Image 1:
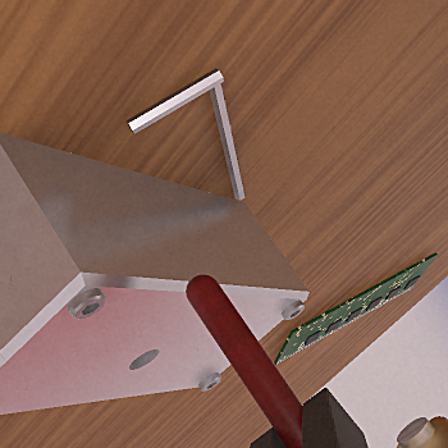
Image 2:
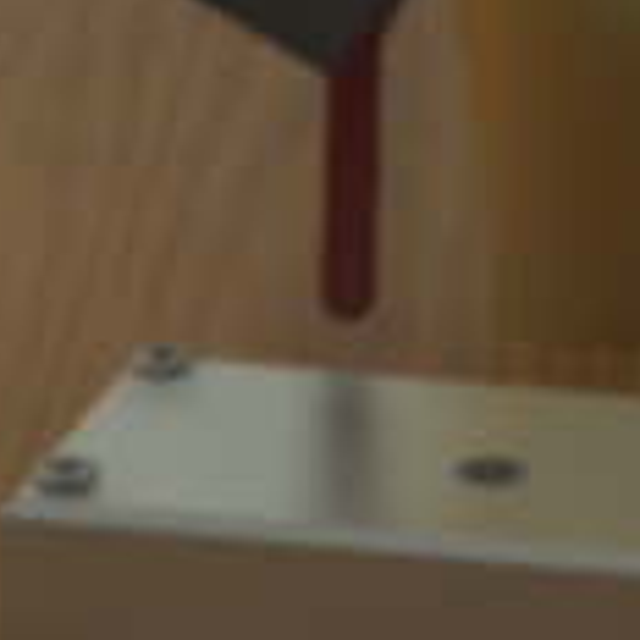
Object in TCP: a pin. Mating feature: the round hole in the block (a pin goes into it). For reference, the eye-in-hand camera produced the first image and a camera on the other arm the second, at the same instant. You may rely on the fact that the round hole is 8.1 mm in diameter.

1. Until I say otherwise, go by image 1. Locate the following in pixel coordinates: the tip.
(194, 278)

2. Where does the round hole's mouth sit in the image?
(144, 359)

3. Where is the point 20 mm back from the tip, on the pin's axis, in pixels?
(248, 359)

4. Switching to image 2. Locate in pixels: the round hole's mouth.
(491, 471)

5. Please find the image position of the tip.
(347, 321)

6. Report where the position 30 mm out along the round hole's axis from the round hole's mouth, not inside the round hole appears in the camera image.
(500, 211)

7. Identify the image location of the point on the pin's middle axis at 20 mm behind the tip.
(351, 163)

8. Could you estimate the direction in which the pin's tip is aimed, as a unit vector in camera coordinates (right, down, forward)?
[-0.06, 0.98, 0.20]

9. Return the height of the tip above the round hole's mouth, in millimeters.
3.4

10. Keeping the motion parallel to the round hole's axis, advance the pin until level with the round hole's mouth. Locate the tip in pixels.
(347, 347)

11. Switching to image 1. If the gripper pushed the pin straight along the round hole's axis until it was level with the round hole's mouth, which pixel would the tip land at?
(185, 265)

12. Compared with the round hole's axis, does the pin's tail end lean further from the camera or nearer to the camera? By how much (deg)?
0.0 degrees

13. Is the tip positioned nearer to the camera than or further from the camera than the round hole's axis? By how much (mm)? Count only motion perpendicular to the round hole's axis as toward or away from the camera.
36.5 mm nearer

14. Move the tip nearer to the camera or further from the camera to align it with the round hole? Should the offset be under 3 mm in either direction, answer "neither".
Further
